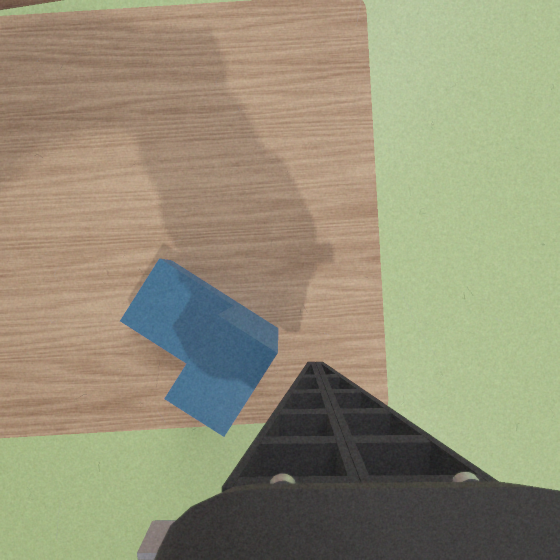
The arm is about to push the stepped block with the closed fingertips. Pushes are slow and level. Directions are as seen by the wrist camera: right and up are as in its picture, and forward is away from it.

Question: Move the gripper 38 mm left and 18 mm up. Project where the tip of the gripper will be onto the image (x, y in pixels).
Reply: [240, 338]

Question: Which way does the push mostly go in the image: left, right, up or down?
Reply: left

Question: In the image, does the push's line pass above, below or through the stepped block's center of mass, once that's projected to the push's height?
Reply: Above it

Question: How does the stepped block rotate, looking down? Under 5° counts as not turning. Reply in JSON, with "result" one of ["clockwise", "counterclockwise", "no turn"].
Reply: {"result": "counterclockwise"}

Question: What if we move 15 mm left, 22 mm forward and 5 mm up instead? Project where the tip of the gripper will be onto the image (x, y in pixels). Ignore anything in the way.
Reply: [285, 349]

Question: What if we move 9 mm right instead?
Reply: [333, 373]
